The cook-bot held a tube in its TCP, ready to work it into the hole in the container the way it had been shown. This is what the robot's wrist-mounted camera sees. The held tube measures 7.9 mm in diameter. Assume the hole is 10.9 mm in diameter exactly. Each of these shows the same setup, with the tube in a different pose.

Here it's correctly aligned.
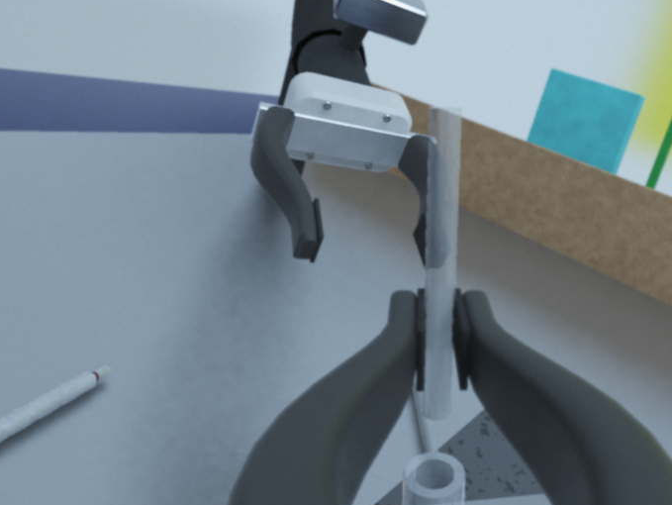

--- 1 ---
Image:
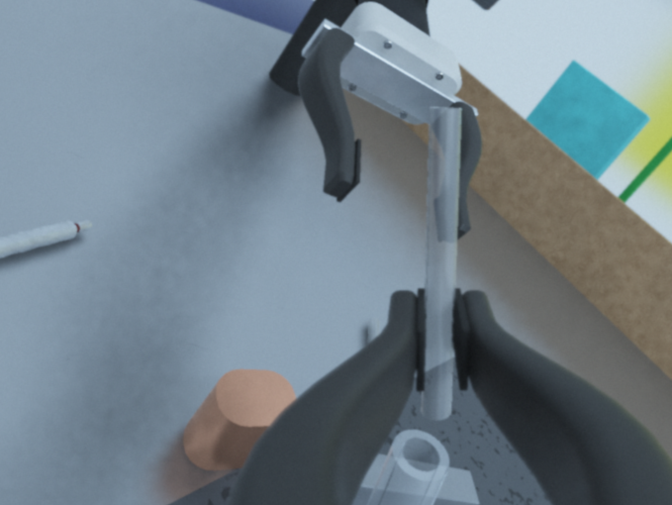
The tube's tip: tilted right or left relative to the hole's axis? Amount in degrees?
Right, 20°
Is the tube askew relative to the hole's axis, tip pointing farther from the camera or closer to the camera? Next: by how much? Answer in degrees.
Closer, 1°
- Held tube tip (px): (436, 411)
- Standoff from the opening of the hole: 15 mm

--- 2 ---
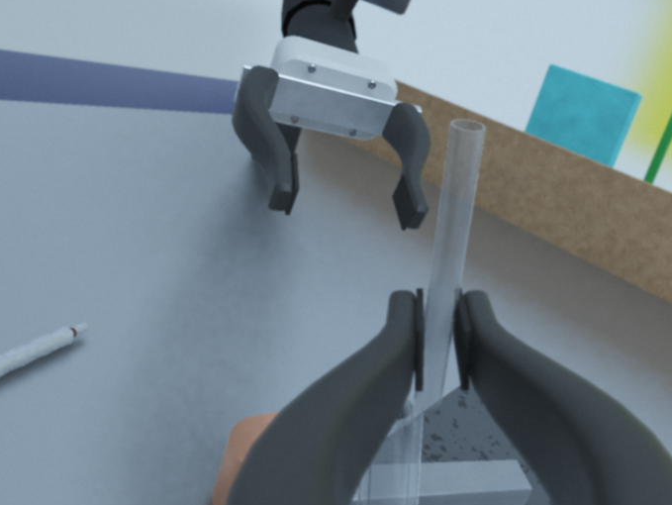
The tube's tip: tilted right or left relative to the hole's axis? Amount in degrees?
Left, 3°
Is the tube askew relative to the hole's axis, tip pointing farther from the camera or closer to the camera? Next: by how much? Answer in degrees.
Farther, 15°
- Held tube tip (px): (427, 397)
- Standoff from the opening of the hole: 1 mm

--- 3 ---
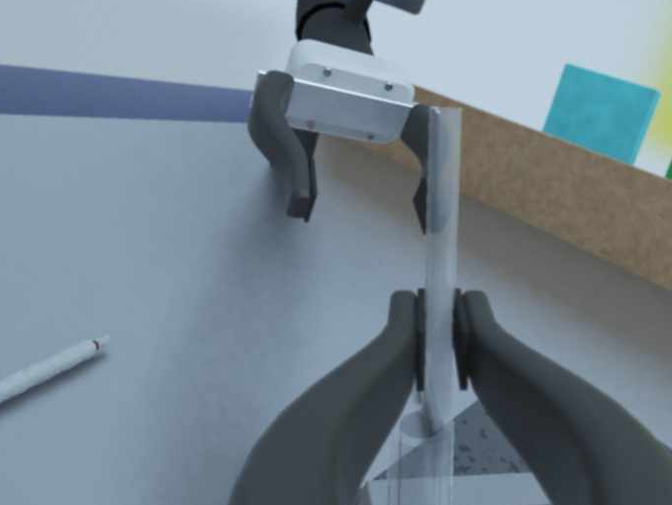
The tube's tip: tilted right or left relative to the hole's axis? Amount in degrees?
0°
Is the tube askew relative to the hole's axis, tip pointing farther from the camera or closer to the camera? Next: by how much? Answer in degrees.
0°
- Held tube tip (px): (436, 411)
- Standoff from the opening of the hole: 0 mm

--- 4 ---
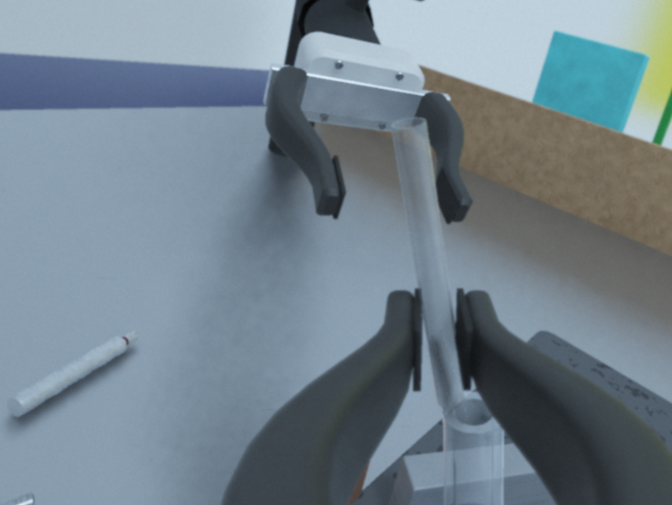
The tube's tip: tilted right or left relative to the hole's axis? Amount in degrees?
Right, 6°
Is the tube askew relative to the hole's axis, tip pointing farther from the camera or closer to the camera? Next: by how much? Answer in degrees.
Farther, 11°
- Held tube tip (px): (451, 398)
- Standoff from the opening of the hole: 2 mm

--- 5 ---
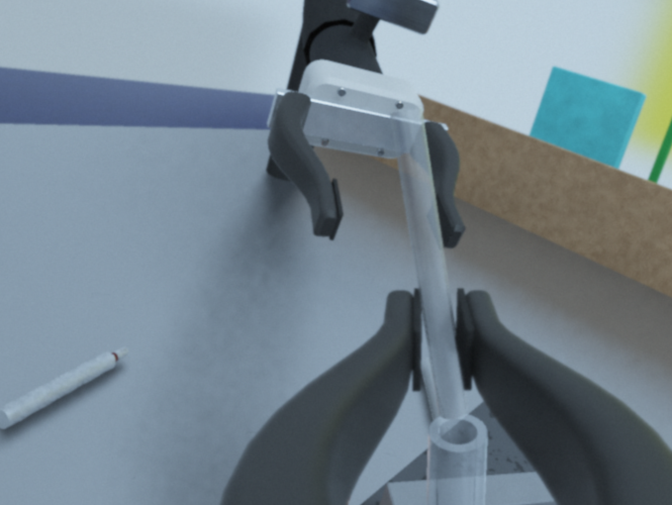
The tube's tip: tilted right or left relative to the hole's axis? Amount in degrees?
Right, 10°
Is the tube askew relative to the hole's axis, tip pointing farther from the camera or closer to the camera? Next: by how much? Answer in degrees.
Farther, 1°
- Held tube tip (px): (452, 409)
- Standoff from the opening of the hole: 11 mm

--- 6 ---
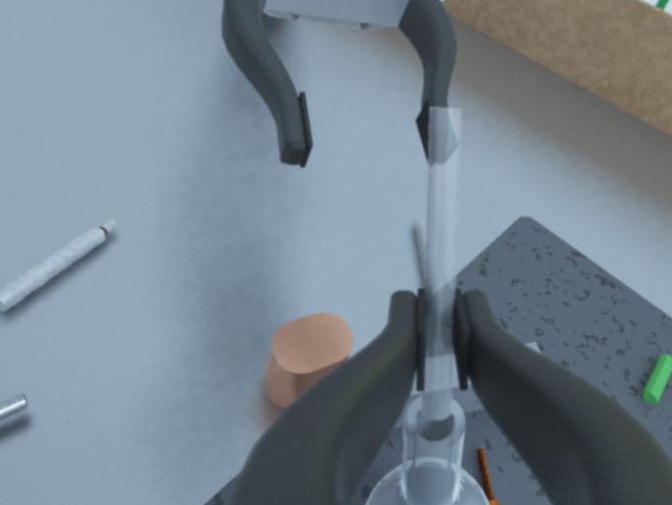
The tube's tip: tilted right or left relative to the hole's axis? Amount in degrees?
Right, 2°
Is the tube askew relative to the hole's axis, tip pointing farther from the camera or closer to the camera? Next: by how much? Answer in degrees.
Closer, 23°
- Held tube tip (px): (436, 411)
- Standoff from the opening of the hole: 4 mm

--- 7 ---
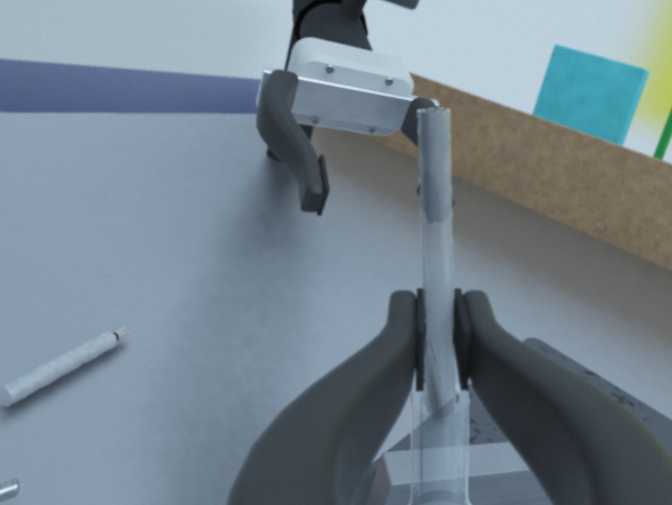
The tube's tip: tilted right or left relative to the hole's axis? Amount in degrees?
Right, 2°
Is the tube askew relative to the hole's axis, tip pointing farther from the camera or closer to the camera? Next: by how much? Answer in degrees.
Farther, 2°
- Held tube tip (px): (441, 407)
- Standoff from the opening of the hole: 2 mm
